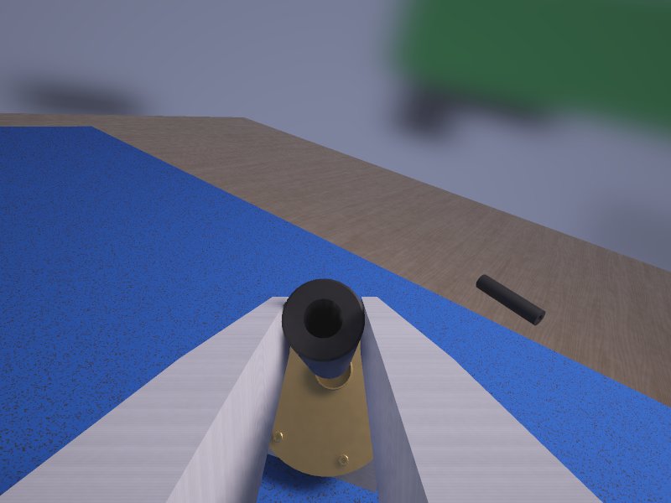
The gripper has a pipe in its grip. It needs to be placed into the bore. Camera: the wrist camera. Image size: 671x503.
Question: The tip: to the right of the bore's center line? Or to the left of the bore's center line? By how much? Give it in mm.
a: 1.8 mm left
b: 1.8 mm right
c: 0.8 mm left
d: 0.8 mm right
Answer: a
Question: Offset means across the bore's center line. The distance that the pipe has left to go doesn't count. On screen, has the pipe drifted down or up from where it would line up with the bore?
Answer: Up
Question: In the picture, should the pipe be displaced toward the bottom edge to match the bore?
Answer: Yes
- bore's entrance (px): (333, 369)
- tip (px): (328, 354)
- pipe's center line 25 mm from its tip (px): (327, 348)
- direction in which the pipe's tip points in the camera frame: [0.00, 0.35, 0.94]
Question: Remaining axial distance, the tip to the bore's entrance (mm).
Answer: Can't tell exactly from nearly end-on: probably 56 to 83 mm. A side view would settle it.
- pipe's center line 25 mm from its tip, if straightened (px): (327, 348)
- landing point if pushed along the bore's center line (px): (330, 366)
